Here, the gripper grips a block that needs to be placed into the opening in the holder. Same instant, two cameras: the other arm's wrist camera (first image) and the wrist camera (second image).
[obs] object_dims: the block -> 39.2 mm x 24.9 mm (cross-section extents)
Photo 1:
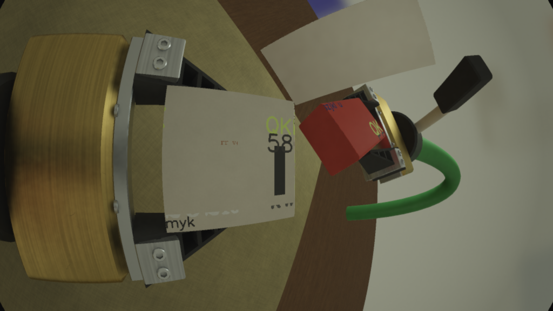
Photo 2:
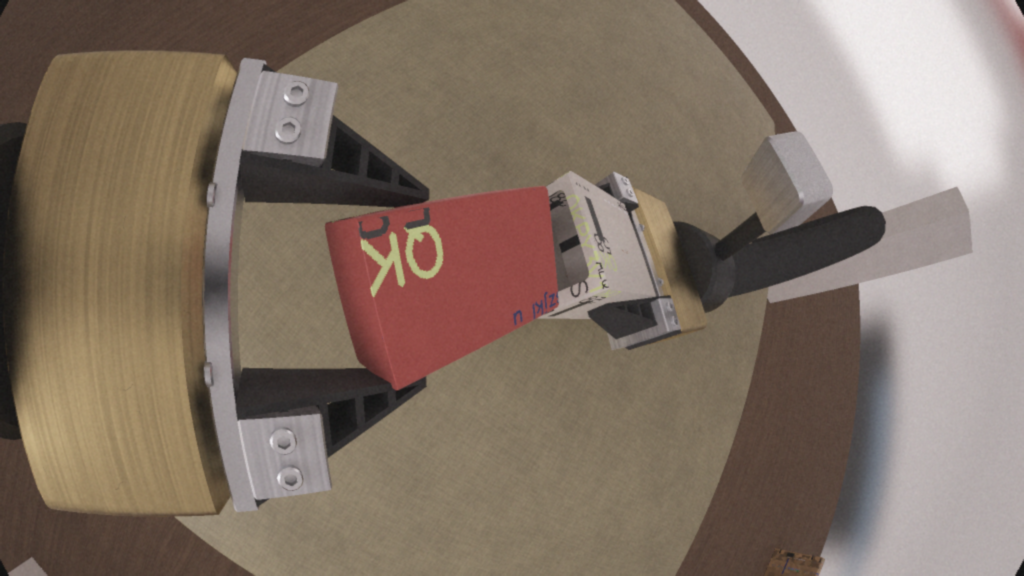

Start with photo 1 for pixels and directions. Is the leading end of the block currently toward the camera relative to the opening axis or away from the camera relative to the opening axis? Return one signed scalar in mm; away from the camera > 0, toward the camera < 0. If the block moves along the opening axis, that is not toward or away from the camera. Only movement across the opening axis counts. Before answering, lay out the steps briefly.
Photo 1: tip at [327, 141], opening at [275, 159]
Photo 2: tip at [524, 247], opening at [550, 243]
Let g be the gap along the axis, d the offset away from photo 1's camera, and s the offset downward in photo 1
s ≈ -11.3 mm
In photo 1 it looks 30.8 mm out along the axis: 0.86 g - 0.5 d - 0.03 s = 30.8
In photo 2 it looks 8.0 mm out along the axis: 0.6 g + 0.6 d + 0.52 s = 8.0
Solving: g = 30.9 mm, d = -7.8 mm
So: -7.8
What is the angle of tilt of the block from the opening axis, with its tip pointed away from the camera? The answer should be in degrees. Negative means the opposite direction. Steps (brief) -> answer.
Tip at [327, 141]
50 mm back along its center line: [358, 126]
If it were straight, that would be at [370, 144]
The difference has a component of 10.8 px away from the camera
At about 1.02 px/mm, that's 10.8 / 1.02 = 10.6 mm
Its back end leans asin(10.6 / 50) = 12° that way, so its tip points toward the camera
So: -12
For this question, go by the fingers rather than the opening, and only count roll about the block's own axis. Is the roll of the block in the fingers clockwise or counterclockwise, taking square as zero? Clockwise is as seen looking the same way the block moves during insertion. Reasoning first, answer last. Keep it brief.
Across its tip, its midline runs from [308, 115] to [345, 168]
Square in the fingers, that would run from [311, 112] to [342, 170]
So it's rolled about 7° clockwise
So: Clockwise
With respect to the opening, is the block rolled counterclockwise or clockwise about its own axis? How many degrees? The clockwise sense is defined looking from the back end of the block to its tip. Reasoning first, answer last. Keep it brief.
Across its tip, its midline runs from [308, 115] to [345, 168]
Matched to the opening, that would run from [319, 108] to [333, 171]
So it's rolled about 27° clockwise
So: Clockwise, 27 degrees
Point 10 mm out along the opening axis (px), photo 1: [290, 159]
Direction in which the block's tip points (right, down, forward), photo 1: [-0.70, 0.30, -0.65]
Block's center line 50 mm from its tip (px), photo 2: [388, 291]
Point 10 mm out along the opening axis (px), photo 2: [536, 239]
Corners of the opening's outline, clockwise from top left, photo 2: [517, 215], [562, 187], [590, 277], [538, 300]
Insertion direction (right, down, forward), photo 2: [0.66, 0.07, 0.75]
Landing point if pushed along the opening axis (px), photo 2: [573, 259]
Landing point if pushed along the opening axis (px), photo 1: [283, 137]
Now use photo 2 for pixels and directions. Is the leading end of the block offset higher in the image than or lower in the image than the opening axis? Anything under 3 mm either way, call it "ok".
Lower
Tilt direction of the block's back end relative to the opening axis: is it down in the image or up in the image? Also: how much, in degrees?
Down, 21 degrees
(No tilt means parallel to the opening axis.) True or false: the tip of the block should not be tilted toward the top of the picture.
True
